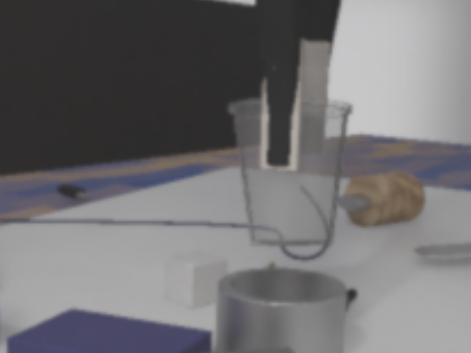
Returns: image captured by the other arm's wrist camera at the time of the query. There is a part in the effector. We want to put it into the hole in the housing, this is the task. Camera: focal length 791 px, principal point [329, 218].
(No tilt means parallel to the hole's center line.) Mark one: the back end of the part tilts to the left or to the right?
left
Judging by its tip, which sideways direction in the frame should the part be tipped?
Left
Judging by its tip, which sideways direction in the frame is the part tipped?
Right
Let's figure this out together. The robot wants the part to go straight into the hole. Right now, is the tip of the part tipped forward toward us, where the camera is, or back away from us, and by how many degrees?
Forward toward us, 11 degrees.
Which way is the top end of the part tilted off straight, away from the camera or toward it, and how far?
Away from the camera, 11 degrees
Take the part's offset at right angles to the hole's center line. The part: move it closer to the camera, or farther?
Closer
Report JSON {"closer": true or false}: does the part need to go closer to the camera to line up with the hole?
{"closer": true}
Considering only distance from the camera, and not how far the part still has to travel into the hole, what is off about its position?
It is too far from the camera
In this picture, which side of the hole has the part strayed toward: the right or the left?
It has strayed toward the right.
